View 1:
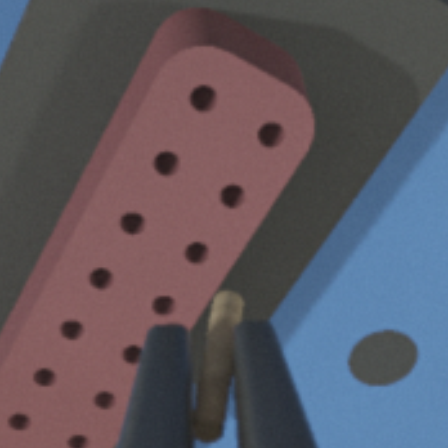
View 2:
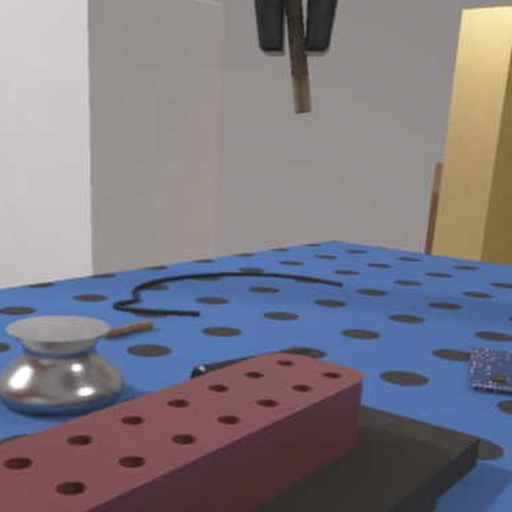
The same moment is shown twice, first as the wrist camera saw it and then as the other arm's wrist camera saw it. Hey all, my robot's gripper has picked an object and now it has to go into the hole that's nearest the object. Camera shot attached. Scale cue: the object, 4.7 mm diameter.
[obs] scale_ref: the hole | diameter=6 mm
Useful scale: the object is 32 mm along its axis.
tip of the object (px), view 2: (303, 112)
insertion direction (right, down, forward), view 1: [-0.10, -0.69, 0.72]
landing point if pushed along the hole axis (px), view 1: (203, 100)
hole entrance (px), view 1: (203, 98)
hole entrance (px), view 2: (285, 363)
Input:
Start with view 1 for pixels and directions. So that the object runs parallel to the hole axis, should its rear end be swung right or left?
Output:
right
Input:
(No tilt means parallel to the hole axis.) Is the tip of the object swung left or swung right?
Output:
It's swung right.
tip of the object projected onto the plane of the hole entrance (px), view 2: (286, 363)
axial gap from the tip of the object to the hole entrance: 74 mm
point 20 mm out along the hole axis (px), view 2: (290, 301)
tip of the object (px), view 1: (228, 302)
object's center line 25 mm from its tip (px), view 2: (294, 16)
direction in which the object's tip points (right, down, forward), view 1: [0.07, -0.69, 0.72]
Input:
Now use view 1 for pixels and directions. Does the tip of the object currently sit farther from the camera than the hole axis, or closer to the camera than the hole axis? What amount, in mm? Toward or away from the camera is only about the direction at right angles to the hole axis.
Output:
0 mm
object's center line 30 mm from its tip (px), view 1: (208, 424)
